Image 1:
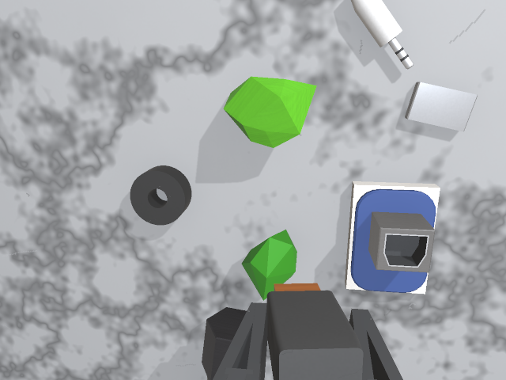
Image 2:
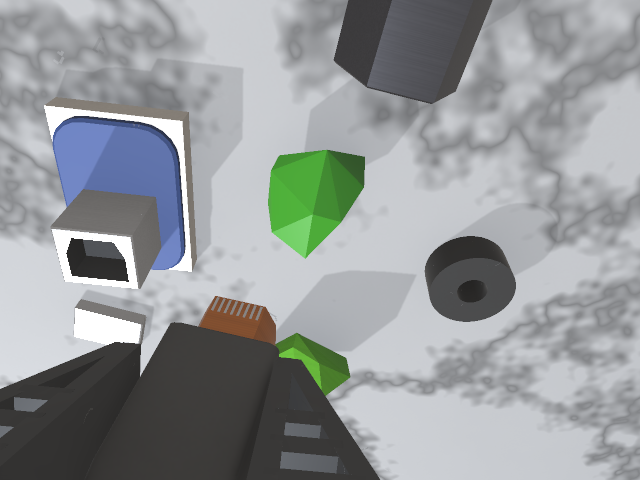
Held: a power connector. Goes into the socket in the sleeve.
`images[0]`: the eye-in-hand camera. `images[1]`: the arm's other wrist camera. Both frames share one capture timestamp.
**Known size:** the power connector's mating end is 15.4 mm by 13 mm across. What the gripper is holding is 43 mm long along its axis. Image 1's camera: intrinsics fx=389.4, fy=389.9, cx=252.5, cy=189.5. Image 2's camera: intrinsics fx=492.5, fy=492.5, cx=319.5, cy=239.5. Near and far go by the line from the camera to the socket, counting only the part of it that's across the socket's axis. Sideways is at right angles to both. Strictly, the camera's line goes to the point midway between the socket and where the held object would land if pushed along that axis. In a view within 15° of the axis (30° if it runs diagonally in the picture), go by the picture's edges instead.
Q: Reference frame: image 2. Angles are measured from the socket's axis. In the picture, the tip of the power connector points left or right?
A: right
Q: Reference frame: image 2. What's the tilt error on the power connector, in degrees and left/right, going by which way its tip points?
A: 6.0° right
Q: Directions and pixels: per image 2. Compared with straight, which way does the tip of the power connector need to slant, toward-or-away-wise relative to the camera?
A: Away from the camera
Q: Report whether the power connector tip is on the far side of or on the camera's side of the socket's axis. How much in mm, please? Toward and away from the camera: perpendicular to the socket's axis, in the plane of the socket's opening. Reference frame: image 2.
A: 25.4 mm to the camera's side
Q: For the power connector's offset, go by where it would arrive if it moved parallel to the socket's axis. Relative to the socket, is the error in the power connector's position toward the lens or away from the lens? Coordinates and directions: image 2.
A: Toward the lens
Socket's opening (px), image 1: [405, 250]
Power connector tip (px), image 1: [295, 300]
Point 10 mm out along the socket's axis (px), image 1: [411, 262]
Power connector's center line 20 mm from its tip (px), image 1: [304, 329]
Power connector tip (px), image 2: [241, 320]
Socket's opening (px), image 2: [96, 260]
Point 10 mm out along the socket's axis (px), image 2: [80, 284]
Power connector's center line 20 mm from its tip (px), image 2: [205, 403]
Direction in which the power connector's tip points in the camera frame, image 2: [0.21, -0.64, 0.74]
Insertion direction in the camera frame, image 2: [0.04, -0.58, 0.81]
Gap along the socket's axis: 26.1 mm
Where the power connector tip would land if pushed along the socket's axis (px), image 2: [259, 248]
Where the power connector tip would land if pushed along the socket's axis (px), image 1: [296, 266]
